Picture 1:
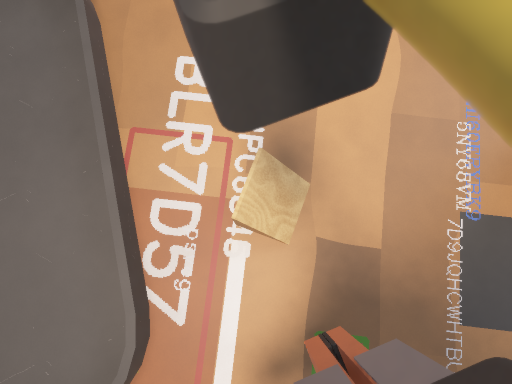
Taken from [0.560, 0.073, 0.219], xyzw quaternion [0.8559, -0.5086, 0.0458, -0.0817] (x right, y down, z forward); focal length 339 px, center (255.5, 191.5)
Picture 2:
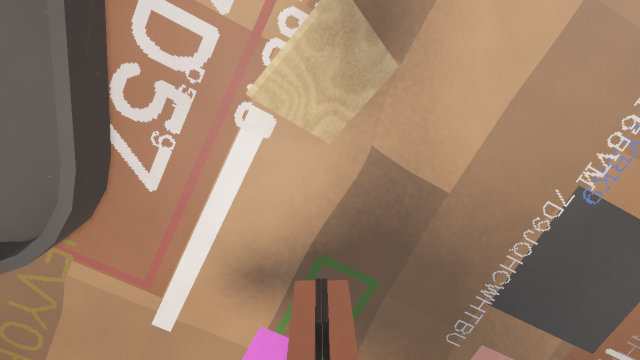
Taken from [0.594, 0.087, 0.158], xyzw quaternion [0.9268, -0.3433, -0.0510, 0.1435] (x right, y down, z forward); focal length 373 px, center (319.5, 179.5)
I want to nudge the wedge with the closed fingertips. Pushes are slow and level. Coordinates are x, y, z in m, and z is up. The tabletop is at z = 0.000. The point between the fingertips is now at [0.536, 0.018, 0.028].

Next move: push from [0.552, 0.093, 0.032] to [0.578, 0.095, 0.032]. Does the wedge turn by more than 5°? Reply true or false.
true
